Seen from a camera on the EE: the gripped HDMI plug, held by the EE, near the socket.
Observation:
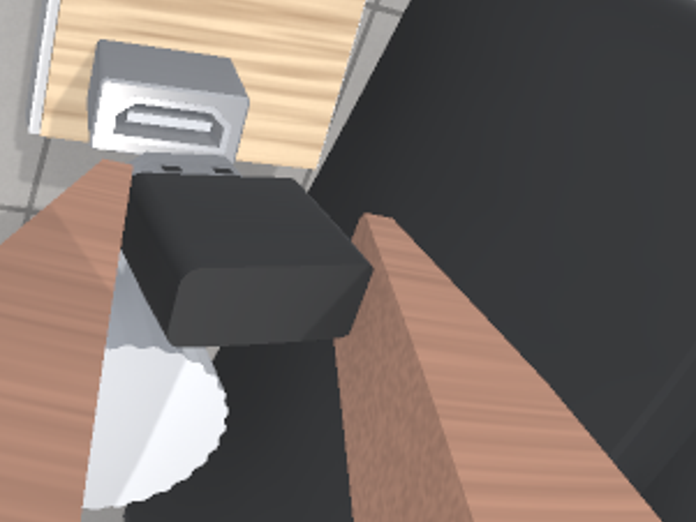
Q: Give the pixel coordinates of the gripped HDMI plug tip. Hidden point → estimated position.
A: [181, 170]
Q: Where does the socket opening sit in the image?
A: [170, 124]
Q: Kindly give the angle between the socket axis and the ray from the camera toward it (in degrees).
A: 27.4 degrees
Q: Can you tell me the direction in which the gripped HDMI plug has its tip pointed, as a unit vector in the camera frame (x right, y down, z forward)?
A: [-0.36, -0.38, 0.85]
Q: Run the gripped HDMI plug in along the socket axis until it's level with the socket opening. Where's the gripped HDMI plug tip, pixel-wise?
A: [168, 119]
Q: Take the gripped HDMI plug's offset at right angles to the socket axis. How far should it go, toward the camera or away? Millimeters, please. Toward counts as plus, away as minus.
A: -1 mm
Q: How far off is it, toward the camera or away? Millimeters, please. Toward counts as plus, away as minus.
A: +1 mm
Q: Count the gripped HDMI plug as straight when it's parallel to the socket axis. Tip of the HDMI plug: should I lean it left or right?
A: Right.
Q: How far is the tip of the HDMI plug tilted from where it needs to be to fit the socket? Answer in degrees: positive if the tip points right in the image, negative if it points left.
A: -11.2°
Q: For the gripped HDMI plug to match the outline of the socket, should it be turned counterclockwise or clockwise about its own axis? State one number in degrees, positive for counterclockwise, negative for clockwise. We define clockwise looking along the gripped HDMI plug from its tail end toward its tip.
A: 1.1
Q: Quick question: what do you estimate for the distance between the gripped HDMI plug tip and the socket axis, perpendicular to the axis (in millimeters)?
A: 1 mm
